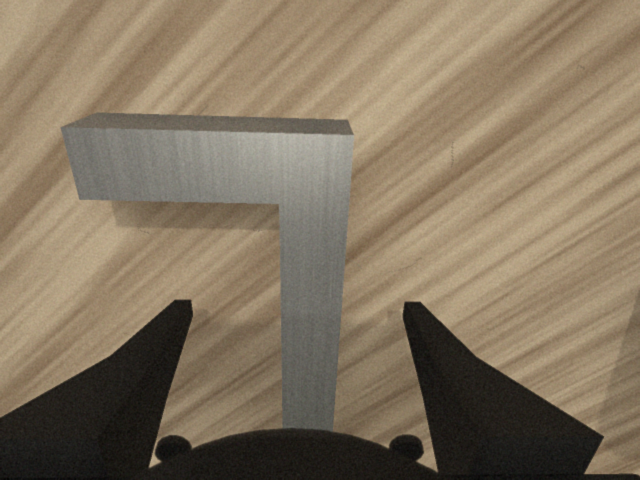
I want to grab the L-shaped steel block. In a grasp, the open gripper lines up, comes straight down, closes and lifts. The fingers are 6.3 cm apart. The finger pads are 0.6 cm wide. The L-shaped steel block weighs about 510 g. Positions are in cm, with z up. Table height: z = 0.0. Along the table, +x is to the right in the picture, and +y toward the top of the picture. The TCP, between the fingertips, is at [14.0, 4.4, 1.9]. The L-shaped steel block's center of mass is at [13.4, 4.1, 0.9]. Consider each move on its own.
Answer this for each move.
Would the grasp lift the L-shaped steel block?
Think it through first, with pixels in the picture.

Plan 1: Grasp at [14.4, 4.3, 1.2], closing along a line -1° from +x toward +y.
Open fingertips: [209, 295] and [410, 296]
Their height above the table: 1.2 cm
Way in: clear.
The fingers overlap it by 0.6 cm from their tips.
Width at the pads: 1.8 cm
Once gripped, the pads press on it head-on.
Weight: about 510 g
Center of mass: [282, 295], 1.0 cm horizontally from the middle of where it's gripped
The pads can hold that.
Answer: Yes

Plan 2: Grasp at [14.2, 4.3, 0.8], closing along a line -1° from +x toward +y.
Open fingertips: [209, 286] and [404, 286]
Their height above the table: 0.8 cm
Way in: clear.
The fingers overlap it by 1.1 cm from their tips.
Width at the pads: 1.7 cm
Once gripped, the pads press on it head-on.
Weight: about 510 g
Center of mass: [282, 295], 1.0 cm horizontally from the middle of where it's gripped
The pads can hold that.
Answer: Yes

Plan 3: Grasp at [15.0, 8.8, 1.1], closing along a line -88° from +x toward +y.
Open fingertips: [331, 16] and [337, 254]
Their height above the table: 1.1 cm
Way in: a finger hits the L-shaped steel block at [344, 267].
Answer: No

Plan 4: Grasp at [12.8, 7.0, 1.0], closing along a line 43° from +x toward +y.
Open fingertips: [186, 279] and [337, 140]
Their height above the table: 1.0 cm
Way in: a finger hits the L-shaped steel block at [345, 134].
Answer: No

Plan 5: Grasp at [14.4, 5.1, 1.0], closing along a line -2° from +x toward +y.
Open fingertips: [210, 268] and [413, 272]
Their height above the table: 1.0 cm
Way in: clear.
The fingers overlap it by 0.9 cm from their tips.
Width at the pads: 1.7 cm
Once gripped, the pads press on it head-on.
Weight: about 510 g
Center of mass: [282, 295], 1.3 cm horizontally from the middle of where it's gripped
The pads can hold that.
Answer: Yes
